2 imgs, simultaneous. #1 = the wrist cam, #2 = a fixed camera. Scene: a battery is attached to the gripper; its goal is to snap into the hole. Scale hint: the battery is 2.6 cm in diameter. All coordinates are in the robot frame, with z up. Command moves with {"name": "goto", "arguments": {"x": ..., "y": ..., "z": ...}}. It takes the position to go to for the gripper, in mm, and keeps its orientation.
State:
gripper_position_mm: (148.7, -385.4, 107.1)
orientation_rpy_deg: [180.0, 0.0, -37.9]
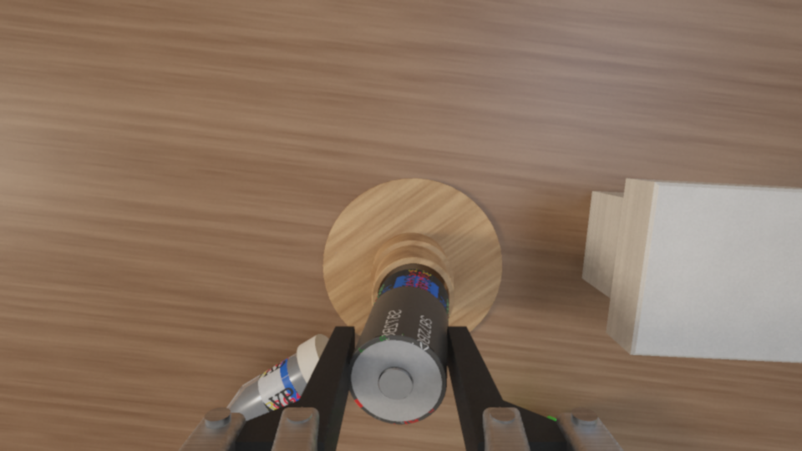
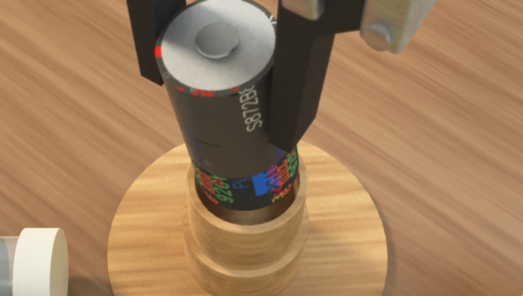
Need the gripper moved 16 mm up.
{"name": "goto", "arguments": {"x": 148.7, "y": -385.4, "z": 123.1}}
